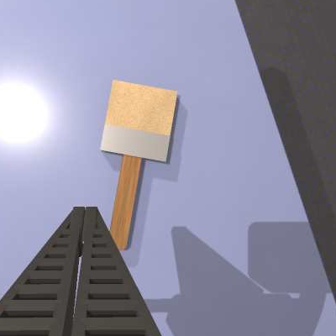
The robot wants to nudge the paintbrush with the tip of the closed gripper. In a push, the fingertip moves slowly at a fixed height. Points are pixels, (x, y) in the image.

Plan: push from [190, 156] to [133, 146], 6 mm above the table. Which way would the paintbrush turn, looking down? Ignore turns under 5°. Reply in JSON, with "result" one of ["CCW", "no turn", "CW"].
{"result": "no turn"}
